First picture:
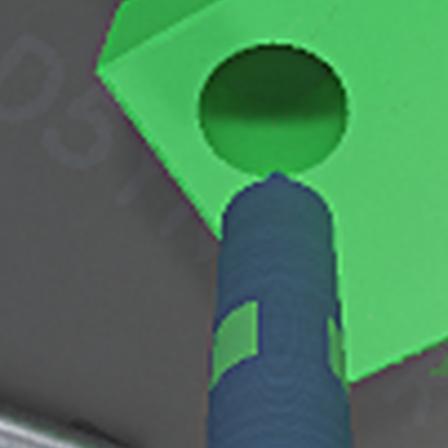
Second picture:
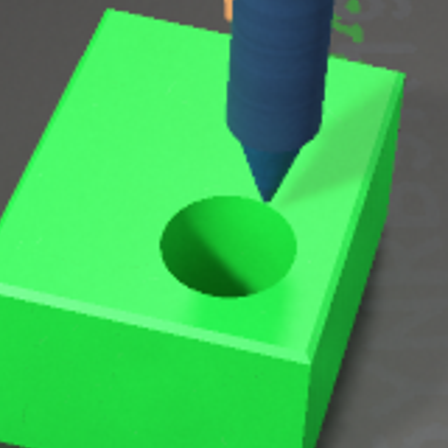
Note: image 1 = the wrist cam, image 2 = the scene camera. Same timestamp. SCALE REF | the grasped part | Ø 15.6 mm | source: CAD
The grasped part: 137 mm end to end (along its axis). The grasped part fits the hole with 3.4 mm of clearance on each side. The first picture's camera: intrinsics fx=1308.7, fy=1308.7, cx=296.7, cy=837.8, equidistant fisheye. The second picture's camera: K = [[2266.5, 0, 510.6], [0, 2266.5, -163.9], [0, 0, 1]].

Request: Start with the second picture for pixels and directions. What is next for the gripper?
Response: Shift the grasped part 5.7 mm left and 6.9 mm closer to the camera. Then slide it straight in.
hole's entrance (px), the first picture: (273, 111)
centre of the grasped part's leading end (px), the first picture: (276, 174)
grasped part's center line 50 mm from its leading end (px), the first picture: (278, 339)
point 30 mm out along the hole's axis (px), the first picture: (273, 191)
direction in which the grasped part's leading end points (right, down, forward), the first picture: [-0.02, -0.80, 0.61]
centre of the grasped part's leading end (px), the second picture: (266, 200)
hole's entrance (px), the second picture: (228, 245)
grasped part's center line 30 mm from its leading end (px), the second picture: (277, 68)
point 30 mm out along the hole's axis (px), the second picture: (238, 114)
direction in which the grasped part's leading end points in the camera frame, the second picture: [-0.12, 0.79, 0.60]
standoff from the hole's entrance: 4.1 mm
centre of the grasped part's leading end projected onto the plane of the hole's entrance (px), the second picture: (265, 216)
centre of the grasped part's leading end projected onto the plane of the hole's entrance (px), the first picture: (276, 164)
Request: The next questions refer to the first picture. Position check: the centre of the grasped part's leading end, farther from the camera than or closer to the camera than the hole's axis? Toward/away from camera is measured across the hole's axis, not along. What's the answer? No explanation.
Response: farther
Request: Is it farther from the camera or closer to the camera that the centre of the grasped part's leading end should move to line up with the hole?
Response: closer
